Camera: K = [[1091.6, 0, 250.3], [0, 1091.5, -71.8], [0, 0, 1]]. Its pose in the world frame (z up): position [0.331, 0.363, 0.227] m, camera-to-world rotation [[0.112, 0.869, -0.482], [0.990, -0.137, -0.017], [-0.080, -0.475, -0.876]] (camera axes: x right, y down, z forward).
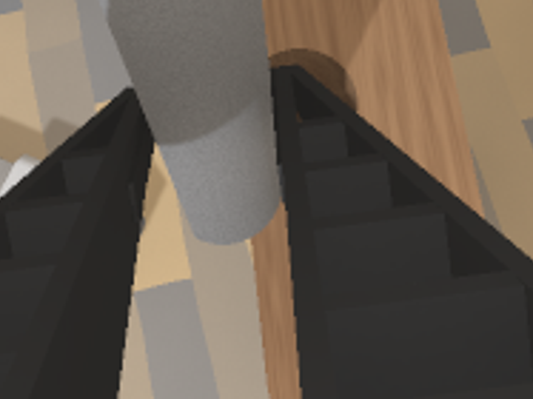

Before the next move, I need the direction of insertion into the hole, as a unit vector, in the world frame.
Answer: [0.00, 0.00, -1.00]
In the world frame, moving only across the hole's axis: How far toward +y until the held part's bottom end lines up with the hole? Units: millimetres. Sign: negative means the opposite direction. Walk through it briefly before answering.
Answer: Move to the right ≈ 16.2 mm, along [-0.11, 0.99, 0.00]
Move away from the viewer ≈ 12.4 mm, along [-0.99, -0.11, 0.00]
y: 16.2 × 0.99 + 12.4 × -0.11 = 14.7 mm
So: 14.7
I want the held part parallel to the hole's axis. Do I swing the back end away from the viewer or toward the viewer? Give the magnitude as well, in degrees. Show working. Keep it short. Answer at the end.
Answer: If it were straight, the held part would be seen about 16° from end-on
It's seen about 17° from end-on
Its back end leans 17 - 16 = 1° away from the viewer, so its tip points toward the viewer
So: 1° toward
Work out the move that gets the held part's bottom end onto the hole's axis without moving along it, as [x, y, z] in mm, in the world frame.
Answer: [-14.0, 14.8, 0.0]
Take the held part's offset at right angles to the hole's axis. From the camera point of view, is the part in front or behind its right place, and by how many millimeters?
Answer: In front, 12.4 mm
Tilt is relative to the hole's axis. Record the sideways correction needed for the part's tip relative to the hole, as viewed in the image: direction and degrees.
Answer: Right, 2°
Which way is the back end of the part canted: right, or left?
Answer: It's canted right.
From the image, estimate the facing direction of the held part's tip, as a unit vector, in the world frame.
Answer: [0.02, -0.02, -1.00]
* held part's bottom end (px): (224, 185)
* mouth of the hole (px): (298, 102)
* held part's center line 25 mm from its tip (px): (210, 137)
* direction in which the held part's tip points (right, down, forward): [0.06, 0.50, 0.86]
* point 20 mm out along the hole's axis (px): (293, 62)
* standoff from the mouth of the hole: 3.0 mm
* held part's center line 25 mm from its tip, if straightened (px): (207, 141)
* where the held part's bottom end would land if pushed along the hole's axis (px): (225, 190)
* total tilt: 2°
